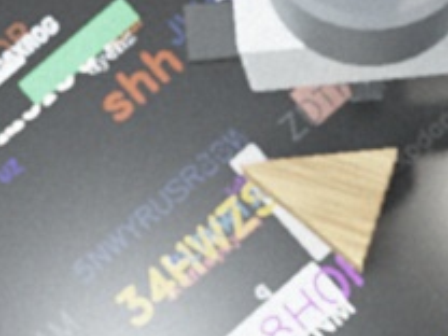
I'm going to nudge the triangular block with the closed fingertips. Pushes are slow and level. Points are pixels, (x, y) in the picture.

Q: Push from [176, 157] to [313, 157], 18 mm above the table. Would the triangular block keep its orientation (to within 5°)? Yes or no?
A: Yes
